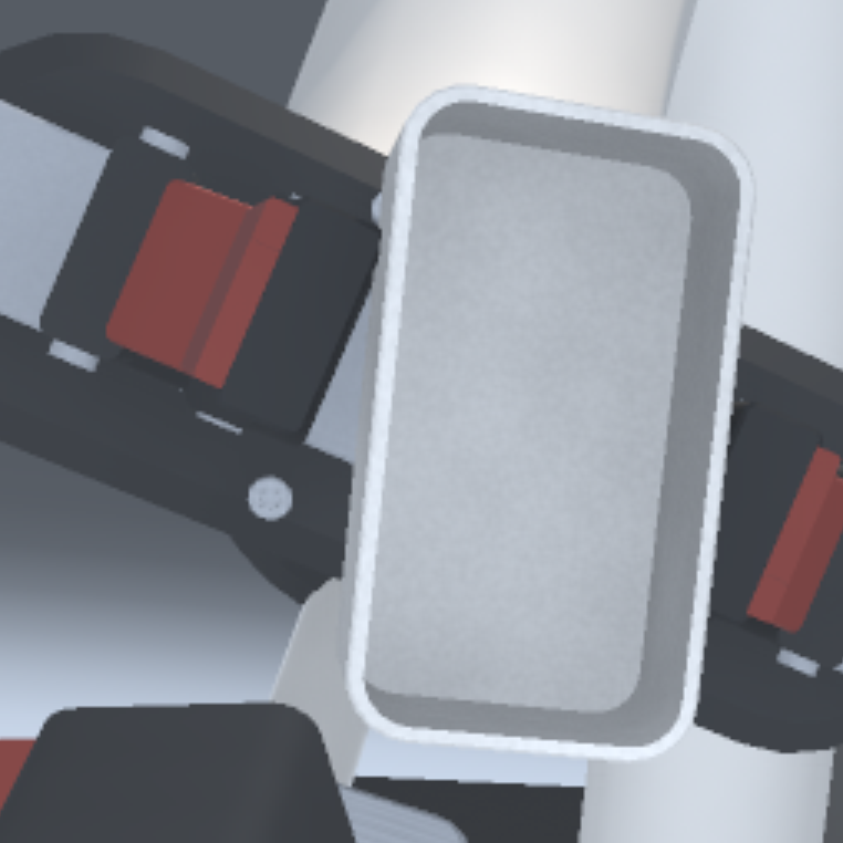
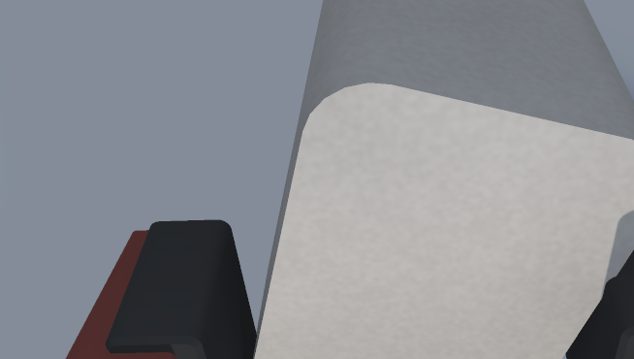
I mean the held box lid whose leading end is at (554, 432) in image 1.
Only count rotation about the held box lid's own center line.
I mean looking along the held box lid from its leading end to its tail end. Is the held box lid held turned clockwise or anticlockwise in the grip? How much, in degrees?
Anticlockwise, 17°
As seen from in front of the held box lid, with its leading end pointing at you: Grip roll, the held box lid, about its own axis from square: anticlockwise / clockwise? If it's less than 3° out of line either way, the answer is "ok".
Anticlockwise
